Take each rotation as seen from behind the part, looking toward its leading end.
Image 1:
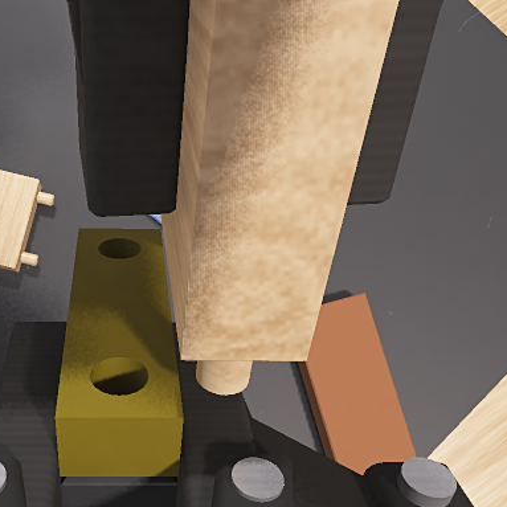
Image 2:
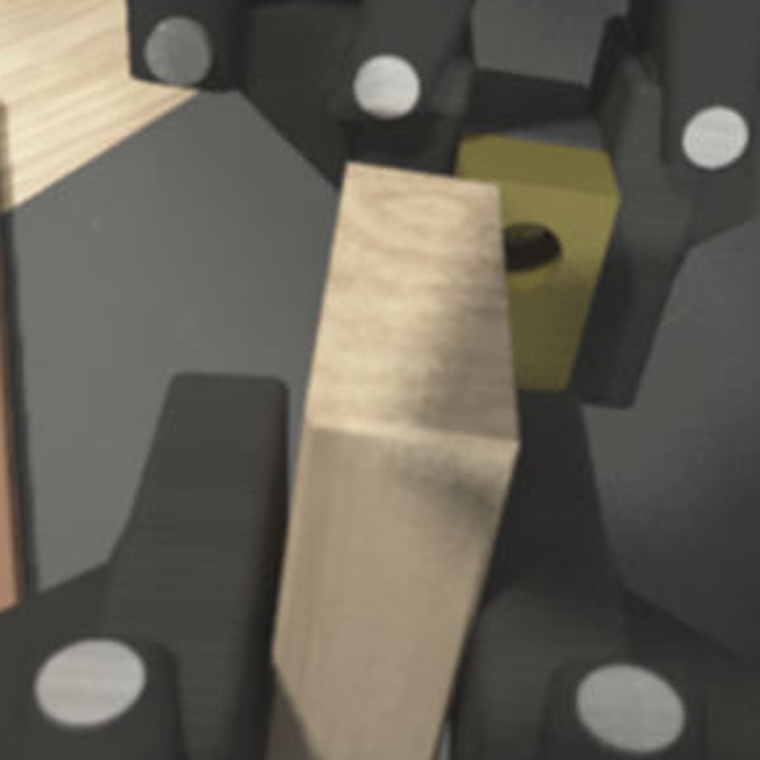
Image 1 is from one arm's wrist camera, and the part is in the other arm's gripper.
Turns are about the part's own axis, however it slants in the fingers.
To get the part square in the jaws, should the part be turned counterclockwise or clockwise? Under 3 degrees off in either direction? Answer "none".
Counterclockwise
